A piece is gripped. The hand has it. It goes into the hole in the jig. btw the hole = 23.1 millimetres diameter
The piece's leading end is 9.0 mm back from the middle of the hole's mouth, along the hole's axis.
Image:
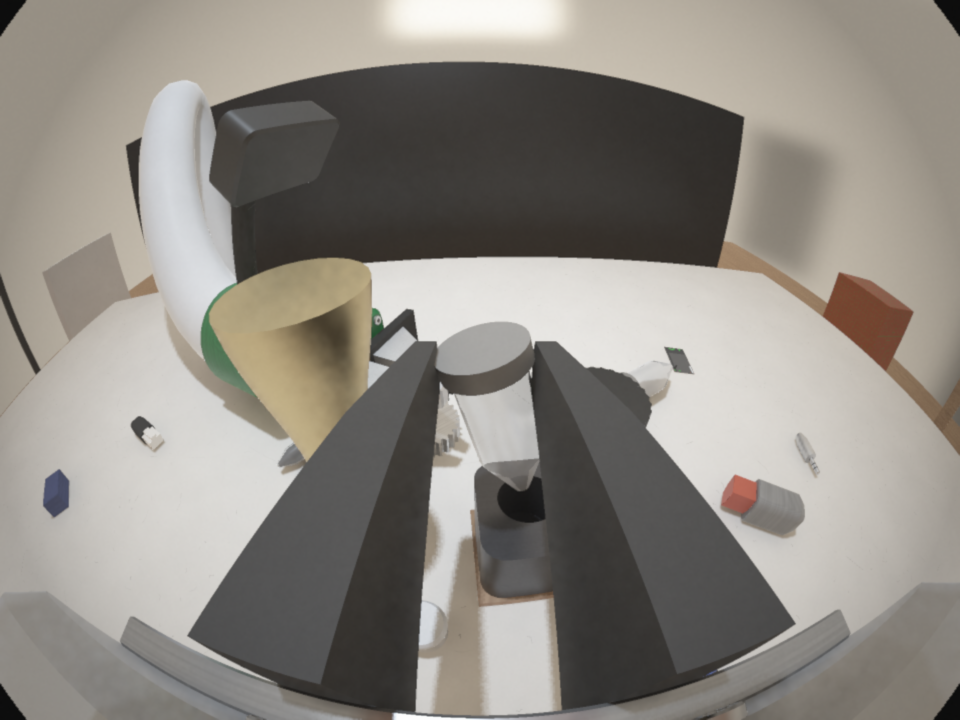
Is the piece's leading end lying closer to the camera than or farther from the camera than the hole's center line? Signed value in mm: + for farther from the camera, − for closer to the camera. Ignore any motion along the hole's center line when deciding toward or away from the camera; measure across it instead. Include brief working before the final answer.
Leading end at [521, 484], hole at [527, 497]
Gap along the axis ≈ 9.0 mm
Pushed straight in, it lands at [519, 499]
Its miss has a component of 2.9 px closer to the camera
Scale that way ≈ 2.07 px/mm
Offset = 2.9 / 2.07 = 1.4 mm
=> -1.4
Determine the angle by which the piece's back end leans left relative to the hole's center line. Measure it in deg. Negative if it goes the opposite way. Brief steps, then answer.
Leading end at [521, 484]
50 mm back along its center line: [488, 370]
If it were straight, that would be at [534, 365]
The difference has a component of 45.6 px left
At about 3.68 px/mm, that's 45.6 / 3.68 = 12.4 mm
Its back end leans asin(12.4 / 50) = 14° that way, so its leading end points right
=> 14
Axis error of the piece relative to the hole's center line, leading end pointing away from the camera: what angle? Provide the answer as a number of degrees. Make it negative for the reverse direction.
3
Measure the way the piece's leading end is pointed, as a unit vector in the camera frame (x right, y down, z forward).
[0.25, 0.83, 0.50]
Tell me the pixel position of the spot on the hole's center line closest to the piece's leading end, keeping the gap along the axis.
[530, 483]
